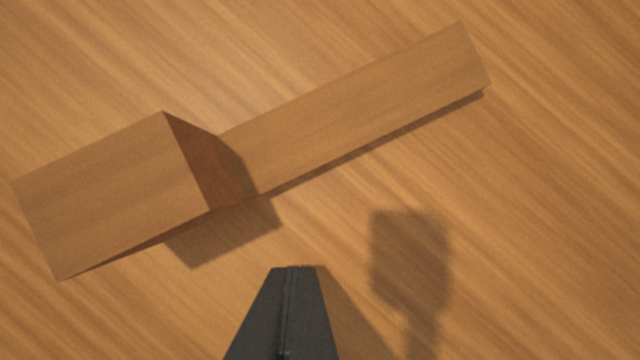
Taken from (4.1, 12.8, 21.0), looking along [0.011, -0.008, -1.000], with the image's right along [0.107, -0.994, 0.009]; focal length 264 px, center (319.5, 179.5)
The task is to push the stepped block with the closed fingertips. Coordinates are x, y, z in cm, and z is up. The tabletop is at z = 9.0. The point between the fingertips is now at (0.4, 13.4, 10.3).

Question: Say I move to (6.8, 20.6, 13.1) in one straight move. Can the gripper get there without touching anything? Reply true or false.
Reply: false

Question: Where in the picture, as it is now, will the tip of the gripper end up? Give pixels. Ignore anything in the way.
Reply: (65, 64)

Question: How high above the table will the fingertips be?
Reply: 4.1 cm
